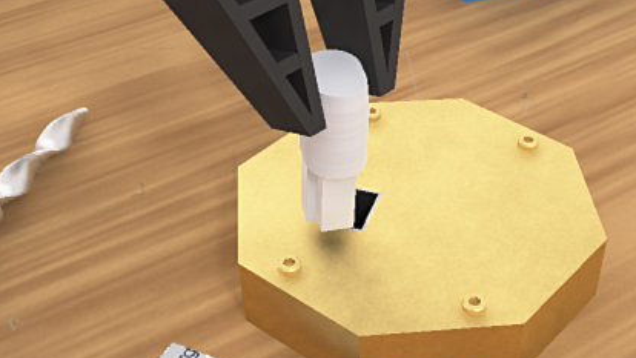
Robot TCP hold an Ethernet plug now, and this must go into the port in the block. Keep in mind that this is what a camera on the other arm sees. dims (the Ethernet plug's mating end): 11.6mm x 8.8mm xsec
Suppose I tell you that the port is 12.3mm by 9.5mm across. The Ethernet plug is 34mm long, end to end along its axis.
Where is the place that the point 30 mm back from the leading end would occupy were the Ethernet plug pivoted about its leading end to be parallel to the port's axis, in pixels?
x=325, y=86

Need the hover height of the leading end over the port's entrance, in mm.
2.9 mm

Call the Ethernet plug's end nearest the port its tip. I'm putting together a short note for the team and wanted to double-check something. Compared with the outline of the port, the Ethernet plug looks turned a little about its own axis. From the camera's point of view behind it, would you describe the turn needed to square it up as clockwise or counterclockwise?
Clockwise

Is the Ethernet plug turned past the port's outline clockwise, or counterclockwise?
counterclockwise

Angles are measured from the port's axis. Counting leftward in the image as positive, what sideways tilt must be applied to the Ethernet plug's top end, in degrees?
3°

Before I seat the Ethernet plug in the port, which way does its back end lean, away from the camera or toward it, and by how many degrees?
Toward the camera, by 3 degrees.

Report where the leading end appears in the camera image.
x=330, y=210

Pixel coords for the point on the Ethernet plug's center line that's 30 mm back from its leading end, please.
x=334, y=91

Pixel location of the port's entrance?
x=353, y=208

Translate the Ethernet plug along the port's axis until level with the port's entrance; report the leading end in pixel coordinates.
x=330, y=221

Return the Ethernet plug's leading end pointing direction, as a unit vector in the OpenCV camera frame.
[-0.10, 0.70, 0.71]

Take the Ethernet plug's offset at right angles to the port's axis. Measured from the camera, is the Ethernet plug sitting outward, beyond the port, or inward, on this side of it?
Inward

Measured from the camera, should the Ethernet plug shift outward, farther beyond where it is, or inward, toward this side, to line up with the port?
Outward
